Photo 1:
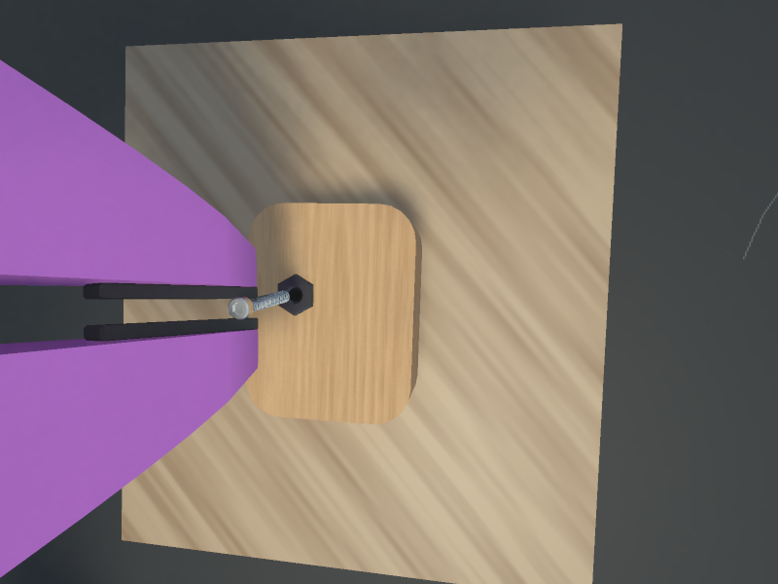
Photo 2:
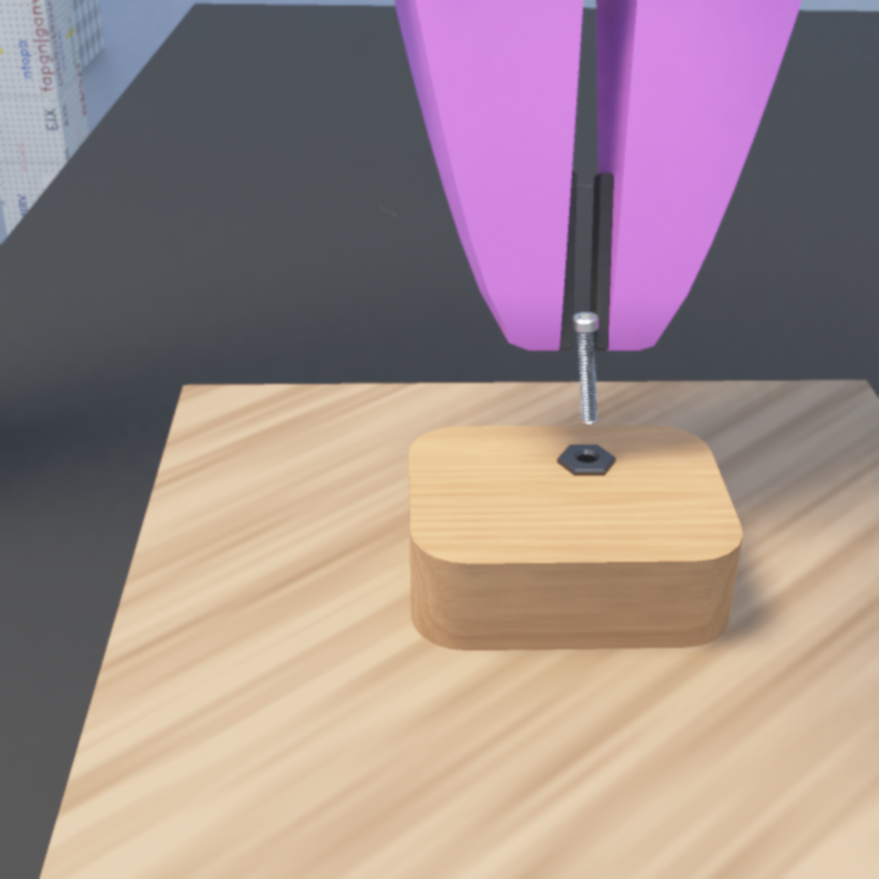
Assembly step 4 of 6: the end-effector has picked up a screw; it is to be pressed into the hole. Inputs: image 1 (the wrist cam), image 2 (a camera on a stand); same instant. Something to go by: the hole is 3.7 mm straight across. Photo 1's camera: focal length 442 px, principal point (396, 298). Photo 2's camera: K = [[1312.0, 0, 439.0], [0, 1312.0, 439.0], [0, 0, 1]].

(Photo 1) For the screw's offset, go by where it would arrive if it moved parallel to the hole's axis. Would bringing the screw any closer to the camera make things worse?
Yes

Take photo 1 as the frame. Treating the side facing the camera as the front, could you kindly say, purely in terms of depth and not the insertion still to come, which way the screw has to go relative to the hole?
Toward the back

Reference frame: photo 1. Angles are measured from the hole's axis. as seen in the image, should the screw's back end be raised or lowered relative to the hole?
it should be raised.

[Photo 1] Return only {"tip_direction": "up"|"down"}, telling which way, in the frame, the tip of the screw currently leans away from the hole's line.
{"tip_direction": "up"}

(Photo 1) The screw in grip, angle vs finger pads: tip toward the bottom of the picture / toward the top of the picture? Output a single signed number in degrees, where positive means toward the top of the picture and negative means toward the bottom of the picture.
+7.7

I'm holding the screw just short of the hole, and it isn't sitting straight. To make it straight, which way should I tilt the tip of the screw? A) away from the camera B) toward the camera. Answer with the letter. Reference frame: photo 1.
A

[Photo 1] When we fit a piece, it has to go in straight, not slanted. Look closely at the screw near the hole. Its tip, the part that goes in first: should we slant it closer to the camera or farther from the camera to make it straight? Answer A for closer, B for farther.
B
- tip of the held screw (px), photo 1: (284, 296)
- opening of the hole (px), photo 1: (294, 295)
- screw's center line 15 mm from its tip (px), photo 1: (252, 304)
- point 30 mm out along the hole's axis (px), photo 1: (238, 299)
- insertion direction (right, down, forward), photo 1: [0.14, -0.04, 0.99]
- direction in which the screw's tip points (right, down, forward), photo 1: [0.21, -0.13, 0.97]
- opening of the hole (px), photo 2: (586, 456)
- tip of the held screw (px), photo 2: (589, 420)
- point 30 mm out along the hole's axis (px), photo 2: (597, 312)
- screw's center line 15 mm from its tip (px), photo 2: (586, 345)
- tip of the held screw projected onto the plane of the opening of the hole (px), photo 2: (586, 458)
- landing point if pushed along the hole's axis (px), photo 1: (296, 295)
